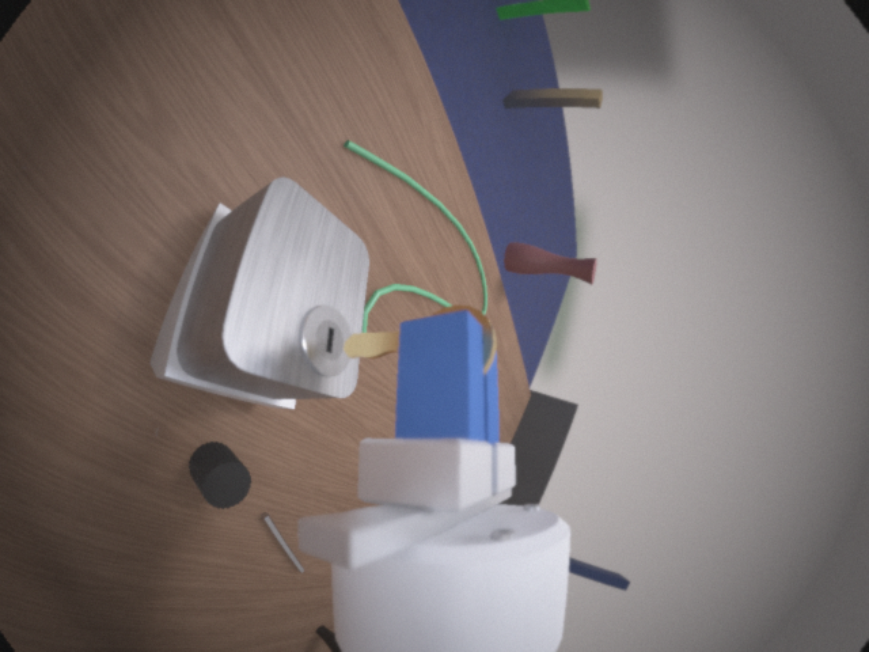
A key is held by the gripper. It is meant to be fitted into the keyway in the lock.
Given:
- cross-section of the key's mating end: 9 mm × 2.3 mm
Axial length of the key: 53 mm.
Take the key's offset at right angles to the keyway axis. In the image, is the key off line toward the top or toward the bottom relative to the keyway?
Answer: Toward the bottom
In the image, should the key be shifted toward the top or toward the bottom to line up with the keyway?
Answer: Toward the top
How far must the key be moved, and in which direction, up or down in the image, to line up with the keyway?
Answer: 3.4 mm up
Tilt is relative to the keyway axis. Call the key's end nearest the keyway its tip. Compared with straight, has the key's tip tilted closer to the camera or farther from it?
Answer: Farther from the camera.
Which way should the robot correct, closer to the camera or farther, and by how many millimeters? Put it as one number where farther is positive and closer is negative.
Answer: +1.3 mm
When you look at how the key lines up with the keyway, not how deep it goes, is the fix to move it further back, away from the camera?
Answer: Yes
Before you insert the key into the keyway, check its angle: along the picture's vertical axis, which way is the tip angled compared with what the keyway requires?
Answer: Up
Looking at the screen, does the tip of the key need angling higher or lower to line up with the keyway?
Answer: Lower
